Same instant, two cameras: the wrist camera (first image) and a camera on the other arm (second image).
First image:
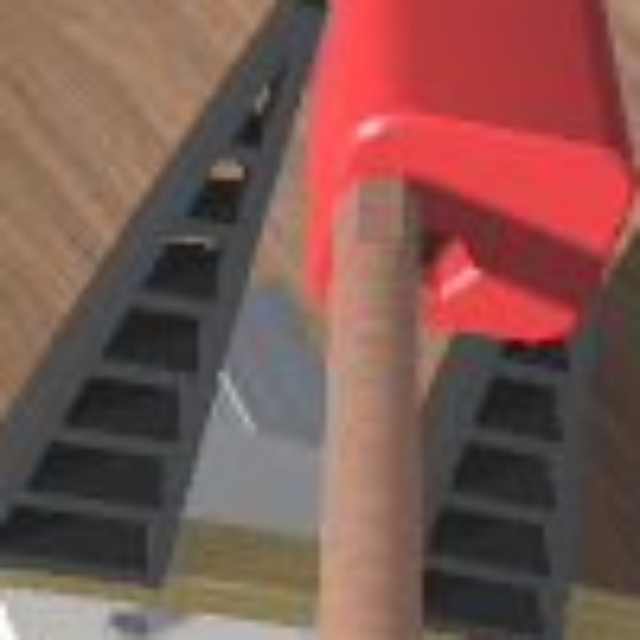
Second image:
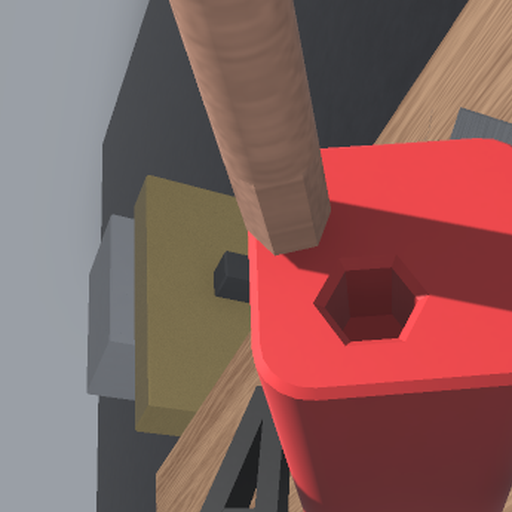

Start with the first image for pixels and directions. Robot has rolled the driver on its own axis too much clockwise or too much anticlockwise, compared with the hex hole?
anticlockwise
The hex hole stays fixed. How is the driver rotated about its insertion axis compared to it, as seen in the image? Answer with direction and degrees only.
counterclockwise 8.7 degrees
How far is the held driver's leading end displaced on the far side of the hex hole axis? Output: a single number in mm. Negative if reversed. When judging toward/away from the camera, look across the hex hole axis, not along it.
-9.1
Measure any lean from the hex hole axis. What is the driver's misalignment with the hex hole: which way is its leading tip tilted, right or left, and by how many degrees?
Right, 2.2 degrees
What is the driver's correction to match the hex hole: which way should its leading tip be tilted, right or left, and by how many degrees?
Left, 2.2 degrees
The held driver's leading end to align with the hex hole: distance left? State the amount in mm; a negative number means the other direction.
-4.2
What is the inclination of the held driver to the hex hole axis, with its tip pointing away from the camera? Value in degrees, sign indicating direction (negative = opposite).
0.8
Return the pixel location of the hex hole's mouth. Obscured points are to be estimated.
(428, 264)
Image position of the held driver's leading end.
(377, 200)
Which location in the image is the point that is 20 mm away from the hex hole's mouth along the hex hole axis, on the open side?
(438, 419)
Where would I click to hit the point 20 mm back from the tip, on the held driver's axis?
(374, 354)
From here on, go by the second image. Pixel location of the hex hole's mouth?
(371, 299)
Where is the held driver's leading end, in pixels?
(289, 223)
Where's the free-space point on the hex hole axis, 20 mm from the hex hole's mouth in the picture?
(362, 138)
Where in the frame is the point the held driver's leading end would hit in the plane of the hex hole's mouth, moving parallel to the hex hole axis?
(291, 229)
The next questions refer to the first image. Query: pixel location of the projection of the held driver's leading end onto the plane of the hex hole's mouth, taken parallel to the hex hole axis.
(377, 194)
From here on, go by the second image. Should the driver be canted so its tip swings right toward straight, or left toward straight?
Left
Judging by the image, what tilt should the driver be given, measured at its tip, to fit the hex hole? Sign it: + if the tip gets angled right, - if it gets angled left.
-2.3°
